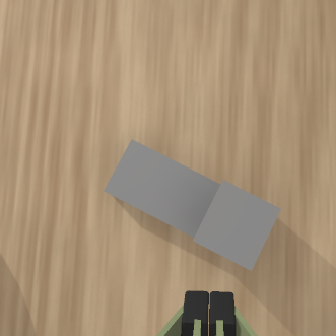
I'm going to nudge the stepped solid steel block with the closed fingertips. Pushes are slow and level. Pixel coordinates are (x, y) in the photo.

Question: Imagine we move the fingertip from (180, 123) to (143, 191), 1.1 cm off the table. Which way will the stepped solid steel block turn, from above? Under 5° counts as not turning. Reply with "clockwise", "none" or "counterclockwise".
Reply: counterclockwise
